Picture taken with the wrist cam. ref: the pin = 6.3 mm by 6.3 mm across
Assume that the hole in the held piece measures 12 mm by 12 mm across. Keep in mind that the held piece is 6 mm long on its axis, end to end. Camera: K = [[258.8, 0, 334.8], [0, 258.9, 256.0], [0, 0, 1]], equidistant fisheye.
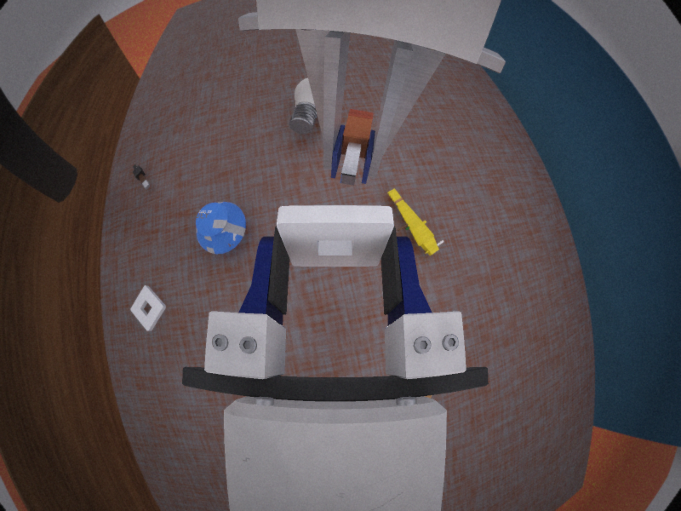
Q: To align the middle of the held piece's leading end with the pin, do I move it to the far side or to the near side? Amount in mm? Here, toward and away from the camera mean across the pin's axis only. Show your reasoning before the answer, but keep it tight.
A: Leading end at [335, 232], pin at [347, 180]
Gap along the axis ≈ 31.1 mm
Pushed straight on, it lands at [347, 172]
Its miss has a component of 7.5 px to the near side
Scale that way ≈ 1.67 px/mm
Offset = 7.5 / 1.67 = 4.5 mm
So: 4.5 mm to the far side

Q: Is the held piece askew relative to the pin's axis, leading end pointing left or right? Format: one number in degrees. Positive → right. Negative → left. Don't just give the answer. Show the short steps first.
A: Leading end at [335, 232]
10 mm back along its center line: [335, 259]
If it were straight, that would be at [330, 257]
The difference has a component of 5.5 px right
At about 3.02 px/mm, that's 5.5 / 3.02 = 1.8 mm
Its tail end leans asin(1.8 / 10) = 10° that way, so its leading end points left
So: -10

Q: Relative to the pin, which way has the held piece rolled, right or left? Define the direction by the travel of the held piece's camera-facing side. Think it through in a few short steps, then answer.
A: Across its leading end, its midline runs from [287, 232] to [383, 232]
Matched to the pin, that would run from [286, 231] to [383, 234]
So it's rolled about 3° left
So: Left

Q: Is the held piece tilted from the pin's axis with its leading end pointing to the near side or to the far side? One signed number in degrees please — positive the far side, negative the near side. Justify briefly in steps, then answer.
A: Leading end at [335, 232]
10 mm back along its center line: [335, 259]
If it were straight, that would be at [330, 257]
The difference has a component of 1.1 px to the far side
At about 1.42 px/mm, that's 1.1 / 1.42 = 0.8 mm
Its tail end leans asin(0.8 / 10) = 5° that way, so its leading end points to the near side
So: -5
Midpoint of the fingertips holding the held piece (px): [335, 240]
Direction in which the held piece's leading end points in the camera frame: [0.00, -0.92, 0.39]
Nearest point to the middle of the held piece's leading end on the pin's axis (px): [335, 239]
